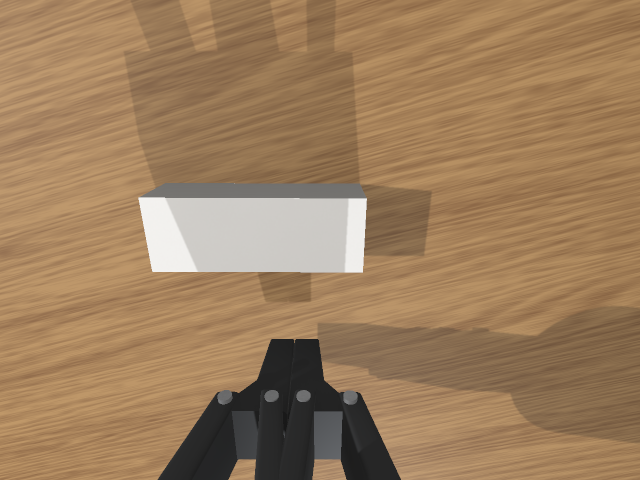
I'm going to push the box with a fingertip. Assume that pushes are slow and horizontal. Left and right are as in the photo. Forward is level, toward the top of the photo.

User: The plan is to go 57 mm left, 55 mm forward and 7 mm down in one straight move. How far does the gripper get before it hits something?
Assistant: About 51 mm
